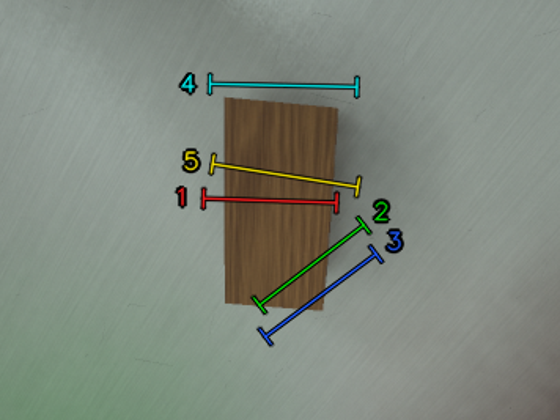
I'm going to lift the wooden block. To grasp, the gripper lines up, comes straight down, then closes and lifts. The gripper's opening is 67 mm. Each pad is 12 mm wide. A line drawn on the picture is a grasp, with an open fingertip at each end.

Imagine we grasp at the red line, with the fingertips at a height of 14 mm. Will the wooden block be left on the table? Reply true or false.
false
